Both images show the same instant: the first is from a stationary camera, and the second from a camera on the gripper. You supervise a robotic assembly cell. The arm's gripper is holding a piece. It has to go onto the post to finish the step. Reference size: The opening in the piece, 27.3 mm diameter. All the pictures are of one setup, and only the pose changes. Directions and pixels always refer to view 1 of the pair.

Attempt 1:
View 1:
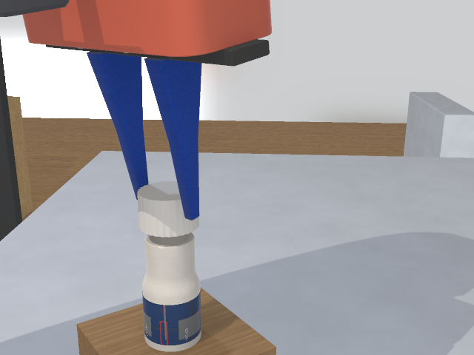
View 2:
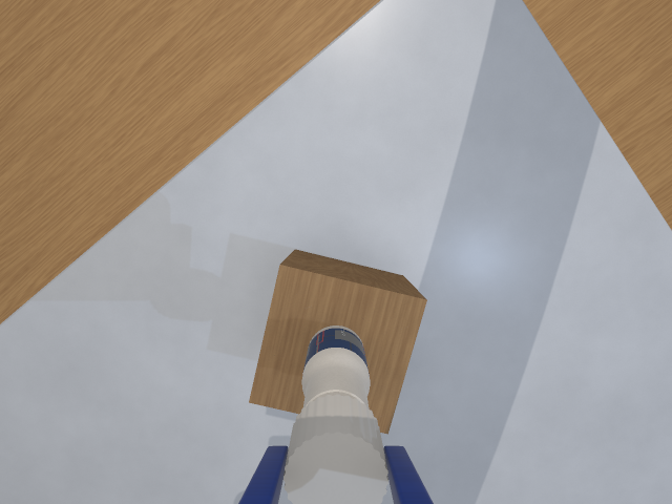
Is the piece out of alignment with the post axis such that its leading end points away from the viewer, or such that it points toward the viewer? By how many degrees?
0.0°
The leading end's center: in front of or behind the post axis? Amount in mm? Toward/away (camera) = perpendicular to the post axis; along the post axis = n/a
0 mm
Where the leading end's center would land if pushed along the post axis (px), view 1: (169, 236)

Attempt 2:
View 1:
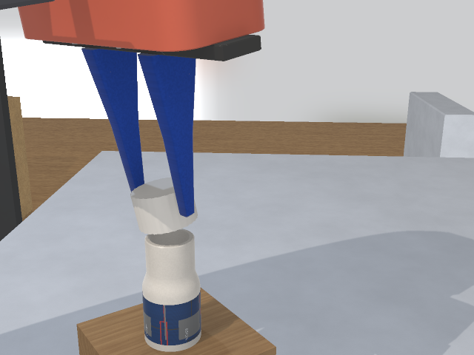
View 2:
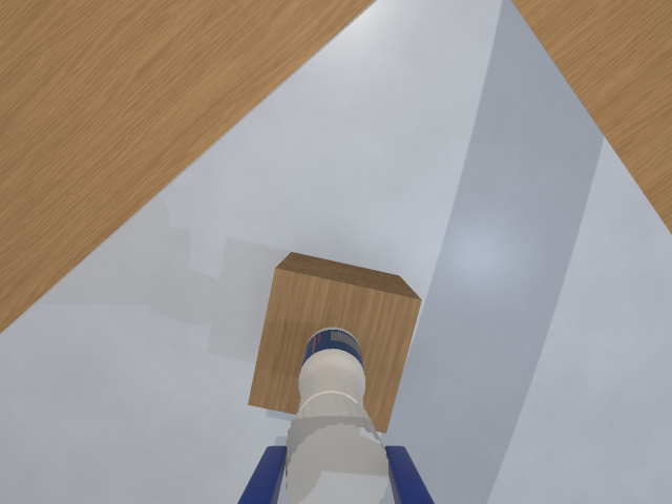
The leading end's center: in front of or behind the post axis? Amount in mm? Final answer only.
0 mm
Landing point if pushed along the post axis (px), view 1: (169, 237)

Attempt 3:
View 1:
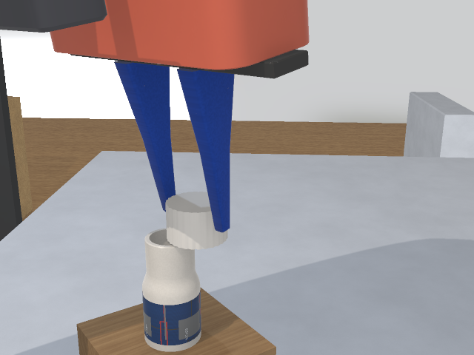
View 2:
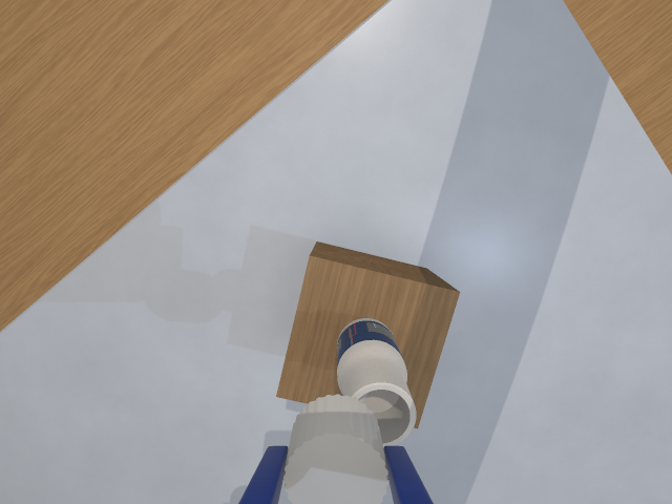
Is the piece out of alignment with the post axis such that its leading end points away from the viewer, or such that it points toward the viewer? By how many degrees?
0.0°
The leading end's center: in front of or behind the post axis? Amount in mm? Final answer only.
In front, 9 mm
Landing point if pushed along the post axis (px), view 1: (197, 242)

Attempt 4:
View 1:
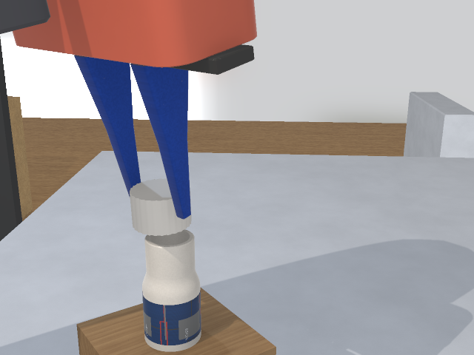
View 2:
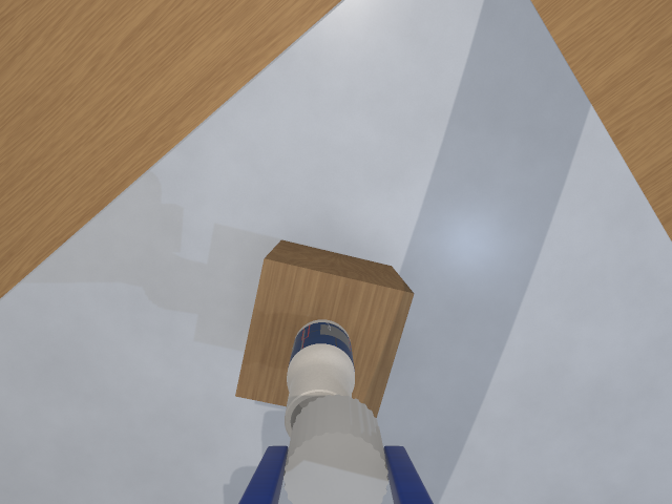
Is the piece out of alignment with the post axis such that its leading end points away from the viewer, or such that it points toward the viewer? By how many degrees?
Away, 2.9°
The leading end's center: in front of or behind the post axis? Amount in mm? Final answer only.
Behind, 5 mm
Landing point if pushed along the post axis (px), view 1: (162, 233)

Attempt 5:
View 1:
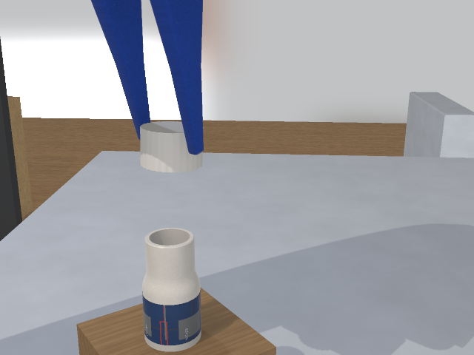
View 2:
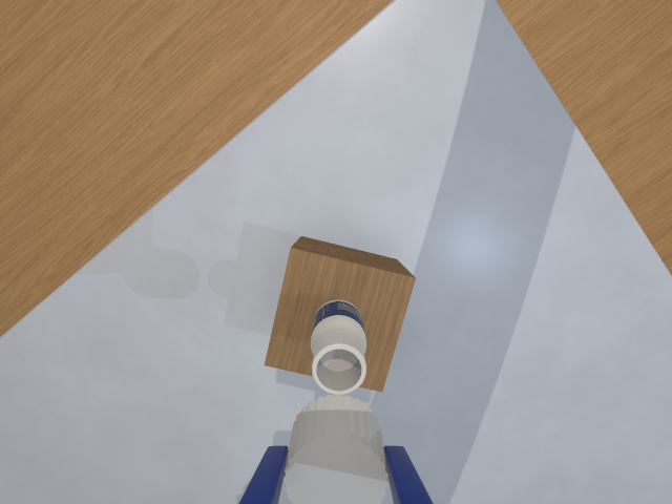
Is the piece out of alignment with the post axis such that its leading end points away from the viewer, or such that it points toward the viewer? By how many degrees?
Toward, 1.3°
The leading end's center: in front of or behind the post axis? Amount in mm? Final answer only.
0 mm
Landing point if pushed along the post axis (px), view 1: (173, 236)

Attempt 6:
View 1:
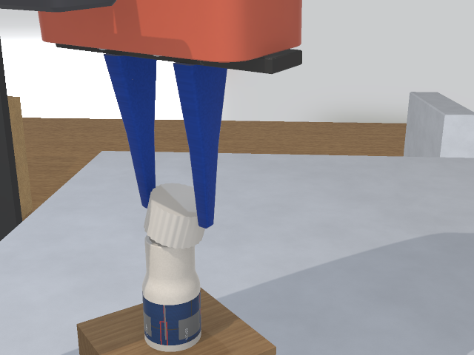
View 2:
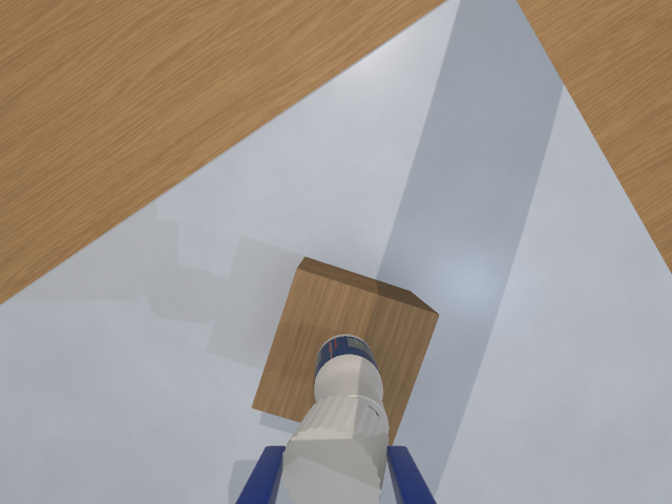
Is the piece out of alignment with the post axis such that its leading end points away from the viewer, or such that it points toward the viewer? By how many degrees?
Away, 12.5°
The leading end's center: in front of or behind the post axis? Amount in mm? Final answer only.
In front, 3 mm
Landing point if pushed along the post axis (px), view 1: (173, 238)
